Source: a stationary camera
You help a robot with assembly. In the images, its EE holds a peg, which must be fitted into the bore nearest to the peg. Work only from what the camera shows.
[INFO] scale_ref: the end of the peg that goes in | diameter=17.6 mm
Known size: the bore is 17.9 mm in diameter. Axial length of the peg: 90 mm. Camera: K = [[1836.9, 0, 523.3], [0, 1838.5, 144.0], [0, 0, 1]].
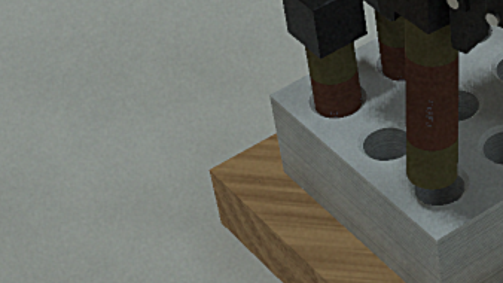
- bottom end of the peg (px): [432, 172]
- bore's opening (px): [439, 184]
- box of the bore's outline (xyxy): [413, 166, 464, 202]
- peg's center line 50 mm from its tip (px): [432, 55]
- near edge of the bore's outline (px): [441, 201]
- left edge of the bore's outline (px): [413, 187]
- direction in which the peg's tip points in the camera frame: [-0.03, 0.78, 0.63]
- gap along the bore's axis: 12 mm
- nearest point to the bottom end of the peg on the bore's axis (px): [436, 160]
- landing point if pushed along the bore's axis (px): [434, 197]
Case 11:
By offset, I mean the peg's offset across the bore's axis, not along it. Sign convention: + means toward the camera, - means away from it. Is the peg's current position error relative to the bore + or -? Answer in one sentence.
The error is +.
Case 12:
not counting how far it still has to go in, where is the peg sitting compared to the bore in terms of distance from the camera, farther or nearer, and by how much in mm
nearer, 6 mm
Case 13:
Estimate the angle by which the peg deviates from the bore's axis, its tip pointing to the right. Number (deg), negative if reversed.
-5.0
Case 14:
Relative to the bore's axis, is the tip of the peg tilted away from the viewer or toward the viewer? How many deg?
toward, 2.8°
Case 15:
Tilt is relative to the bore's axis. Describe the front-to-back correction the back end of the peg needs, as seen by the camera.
Leaning toward the camera
